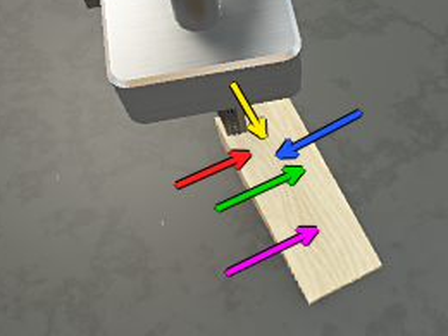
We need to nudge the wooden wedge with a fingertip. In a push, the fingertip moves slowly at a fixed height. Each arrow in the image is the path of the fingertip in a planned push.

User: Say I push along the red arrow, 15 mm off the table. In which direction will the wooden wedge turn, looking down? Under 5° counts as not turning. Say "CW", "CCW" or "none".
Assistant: CW
